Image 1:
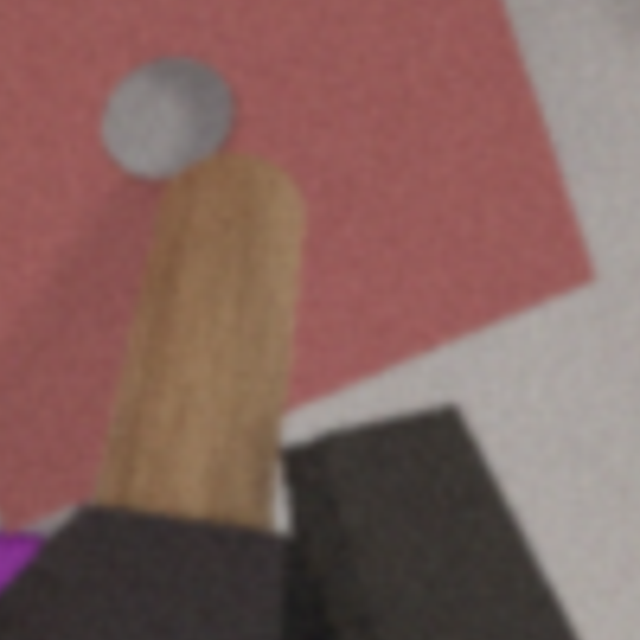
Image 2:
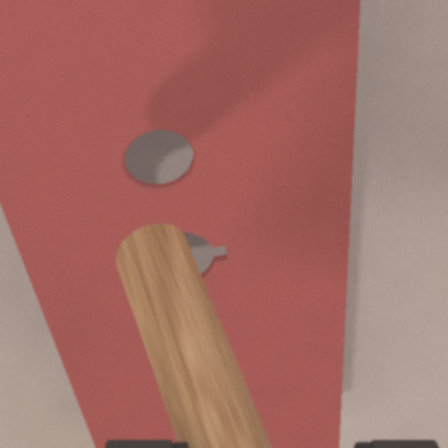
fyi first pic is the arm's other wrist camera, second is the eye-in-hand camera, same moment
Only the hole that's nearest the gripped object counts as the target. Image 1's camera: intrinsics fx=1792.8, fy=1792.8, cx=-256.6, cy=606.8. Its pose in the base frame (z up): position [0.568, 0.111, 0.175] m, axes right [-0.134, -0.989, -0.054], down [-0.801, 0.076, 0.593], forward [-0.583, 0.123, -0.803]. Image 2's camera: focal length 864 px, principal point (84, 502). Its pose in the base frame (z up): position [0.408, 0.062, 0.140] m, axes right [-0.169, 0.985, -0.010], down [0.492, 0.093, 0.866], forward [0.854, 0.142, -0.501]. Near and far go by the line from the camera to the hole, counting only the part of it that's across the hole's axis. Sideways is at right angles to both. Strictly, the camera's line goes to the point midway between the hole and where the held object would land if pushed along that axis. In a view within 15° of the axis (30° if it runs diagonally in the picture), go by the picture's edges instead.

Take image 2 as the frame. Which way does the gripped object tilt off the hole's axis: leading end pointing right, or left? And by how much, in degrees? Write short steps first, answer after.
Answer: Leading end at (151, 252)
30 mm back along its center line: (207, 401)
If it were straight, that would be at (157, 407)
The difference has a component of 50.5 px right
At about 7.2 px/mm, that's 50.5 / 7.2 = 7.0 mm
Its rear end leans asin(7.0 / 30) = 13° that way, so its leading end points left
Answer: 13° left
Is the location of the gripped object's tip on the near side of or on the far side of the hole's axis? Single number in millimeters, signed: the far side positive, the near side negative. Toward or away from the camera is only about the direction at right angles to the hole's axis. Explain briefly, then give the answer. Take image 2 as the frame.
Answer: Image 2: leading end at (151, 252), hole at (158, 161)
Image 1: leading end at (229, 218), hole at (168, 122)
Let g be the gap along the axis, d the offset away from image 2's camera, and s the offset to the right in image 2
s ≈ -1.9 mm
In image 2 it looks 13.2 mm out along the axis: 0.62 g + 0.78 d + 0.01 s = 13.2
In image 1 it looks 8.9 mm out along the axis: 0.39 g - 0.92 d - 0.04 s = 8.9
Solving: g = 21.8 mm, d = -0.4 mm
Answer: -0.4
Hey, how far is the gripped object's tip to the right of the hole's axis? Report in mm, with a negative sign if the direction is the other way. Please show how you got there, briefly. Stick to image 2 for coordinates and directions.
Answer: Leading end at (151, 252), hole at (158, 161)
Gap along the axis ≈ 21.6 mm
Pushed straight in, it lands at (147, 160)
Its miss has a component of 11.3 px left
Scale that way ≈ 5.92 px/mm
Offset = 11.3 / 5.92 = 1.9 mm
Answer: -1.9
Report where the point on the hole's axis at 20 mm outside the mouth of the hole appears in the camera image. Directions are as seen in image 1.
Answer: (202, 215)
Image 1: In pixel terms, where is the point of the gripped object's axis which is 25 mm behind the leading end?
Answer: (202, 387)
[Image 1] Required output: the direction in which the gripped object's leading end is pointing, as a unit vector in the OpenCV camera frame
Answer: [0.27, -0.63, 0.72]
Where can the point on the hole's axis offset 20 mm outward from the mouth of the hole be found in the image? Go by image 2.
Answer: (163, 246)
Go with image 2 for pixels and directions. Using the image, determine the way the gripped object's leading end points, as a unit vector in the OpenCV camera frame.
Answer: [-0.22, -0.84, 0.49]
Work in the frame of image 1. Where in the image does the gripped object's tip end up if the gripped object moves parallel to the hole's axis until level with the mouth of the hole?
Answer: (190, 118)
